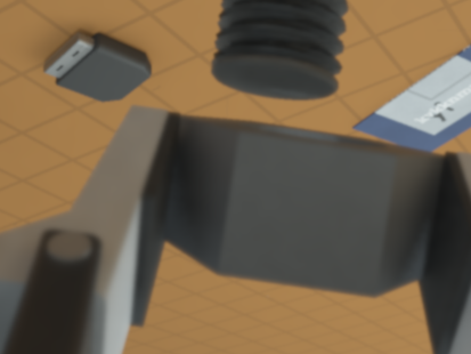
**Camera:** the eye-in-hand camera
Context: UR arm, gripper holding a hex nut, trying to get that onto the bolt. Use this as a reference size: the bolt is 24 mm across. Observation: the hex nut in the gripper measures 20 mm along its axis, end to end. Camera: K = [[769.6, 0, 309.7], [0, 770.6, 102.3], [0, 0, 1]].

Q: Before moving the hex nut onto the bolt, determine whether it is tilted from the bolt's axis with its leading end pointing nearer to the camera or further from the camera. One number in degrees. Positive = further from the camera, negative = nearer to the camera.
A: -14

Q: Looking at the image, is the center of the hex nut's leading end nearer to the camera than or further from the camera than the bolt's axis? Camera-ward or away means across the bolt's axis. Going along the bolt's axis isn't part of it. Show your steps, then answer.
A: Leading end at (313, 134), bolt at (274, 84)
Gap along the axis ≈ 10.2 mm
Pushed straight on, it lands at (320, 75)
Its miss has a component of 14.5 px nearer to the camera
Scale that way ≈ 1.52 px/mm
Offset = 14.5 / 1.52 = 9.5 mm
So: nearer

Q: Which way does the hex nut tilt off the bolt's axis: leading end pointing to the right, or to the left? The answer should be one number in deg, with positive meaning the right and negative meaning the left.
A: 1
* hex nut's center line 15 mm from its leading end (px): (299, 225)
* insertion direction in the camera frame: [0.12, -0.96, 0.24]
